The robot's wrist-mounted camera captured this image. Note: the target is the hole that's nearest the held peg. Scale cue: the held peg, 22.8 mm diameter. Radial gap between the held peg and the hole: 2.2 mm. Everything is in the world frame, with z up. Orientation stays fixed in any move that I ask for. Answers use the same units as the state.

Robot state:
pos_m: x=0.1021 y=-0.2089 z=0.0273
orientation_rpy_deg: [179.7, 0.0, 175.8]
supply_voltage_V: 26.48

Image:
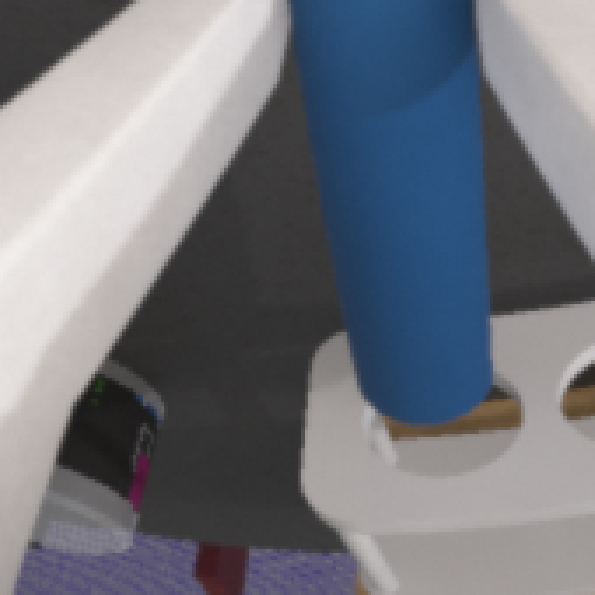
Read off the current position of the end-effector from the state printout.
x=0.1021 y=-0.2089 z=0.0273

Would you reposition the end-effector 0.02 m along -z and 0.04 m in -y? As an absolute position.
x=0.1021 y=-0.2489 z=0.0073
